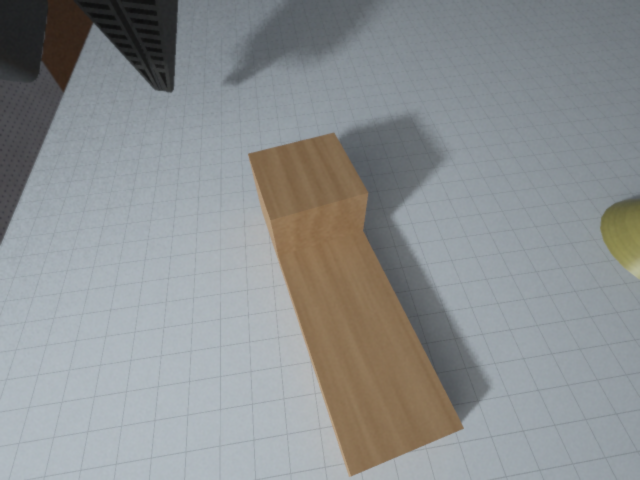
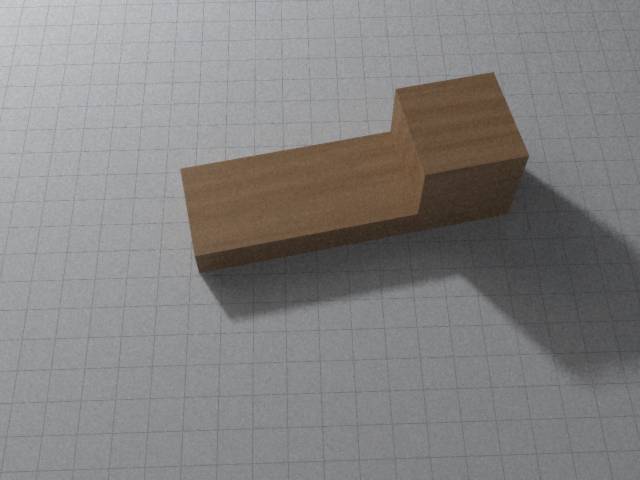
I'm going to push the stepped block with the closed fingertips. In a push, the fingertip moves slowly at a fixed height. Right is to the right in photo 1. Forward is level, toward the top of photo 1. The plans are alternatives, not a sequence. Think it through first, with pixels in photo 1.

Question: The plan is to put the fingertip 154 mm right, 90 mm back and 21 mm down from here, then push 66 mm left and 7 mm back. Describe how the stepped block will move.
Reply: Center of mass: (326, 255)
Path: (397, 207) to (286, 217)
Looking along the push, its line passes 32 mm right of the center of mass.
Pushing on the right turns it counterclockwise.
Answer: It slides, and turns counterclockwise by about 35° (seen from above).

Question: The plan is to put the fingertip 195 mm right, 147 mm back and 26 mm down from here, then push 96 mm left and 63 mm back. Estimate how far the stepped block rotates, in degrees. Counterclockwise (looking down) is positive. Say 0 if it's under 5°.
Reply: Center of mass: (326, 255)
Path: (488, 298) to (300, 436)
Looking along the push, its line passes 63 mm left of the center of mass.
Pushing on the left turns it clockwise.
Answer: -39
